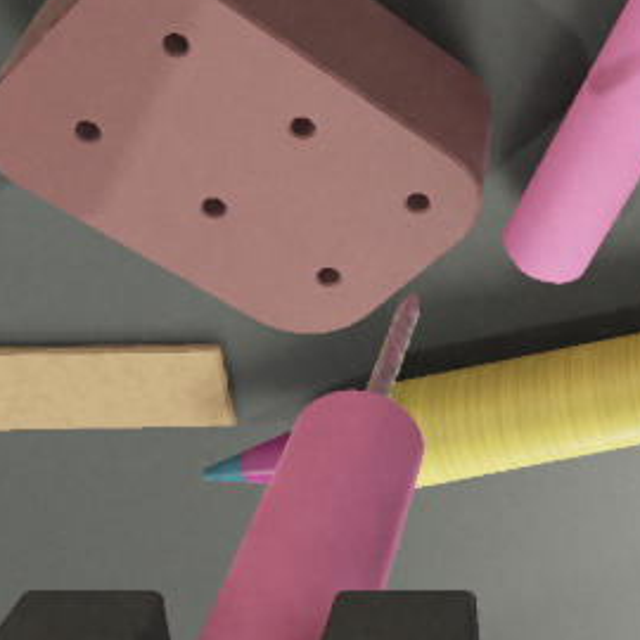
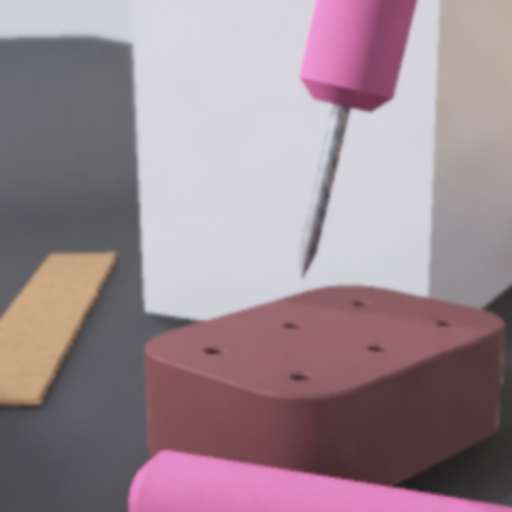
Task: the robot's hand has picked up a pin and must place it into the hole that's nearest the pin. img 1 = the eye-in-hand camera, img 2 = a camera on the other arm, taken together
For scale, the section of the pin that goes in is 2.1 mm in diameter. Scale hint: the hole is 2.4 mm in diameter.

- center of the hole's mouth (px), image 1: (417, 203)
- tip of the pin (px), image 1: (415, 292)
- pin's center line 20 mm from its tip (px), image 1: (363, 432)
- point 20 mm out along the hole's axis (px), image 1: (389, 355)
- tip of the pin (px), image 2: (302, 277)
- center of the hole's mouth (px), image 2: (300, 376)
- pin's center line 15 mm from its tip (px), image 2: (332, 147)
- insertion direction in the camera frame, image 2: [0.00, 0.95, 0.32]
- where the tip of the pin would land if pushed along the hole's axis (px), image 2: (301, 380)
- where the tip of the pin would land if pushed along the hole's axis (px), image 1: (430, 203)
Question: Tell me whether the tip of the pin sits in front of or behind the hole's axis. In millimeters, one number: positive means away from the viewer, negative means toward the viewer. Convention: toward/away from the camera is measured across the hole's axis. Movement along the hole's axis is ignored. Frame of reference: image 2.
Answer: -1.4
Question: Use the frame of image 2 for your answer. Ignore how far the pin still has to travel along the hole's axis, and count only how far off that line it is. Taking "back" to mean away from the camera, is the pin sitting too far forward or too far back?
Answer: too far forward
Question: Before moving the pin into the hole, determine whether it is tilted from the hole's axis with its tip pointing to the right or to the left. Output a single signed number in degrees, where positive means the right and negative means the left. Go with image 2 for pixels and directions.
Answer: -13
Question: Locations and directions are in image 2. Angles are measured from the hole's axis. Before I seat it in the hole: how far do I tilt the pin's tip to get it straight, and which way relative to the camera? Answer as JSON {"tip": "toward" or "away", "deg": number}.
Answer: {"tip": "away", "deg": 5}
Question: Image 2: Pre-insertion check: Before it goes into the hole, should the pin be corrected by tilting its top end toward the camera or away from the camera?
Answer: Its top end should be tilted 5° toward the camera.
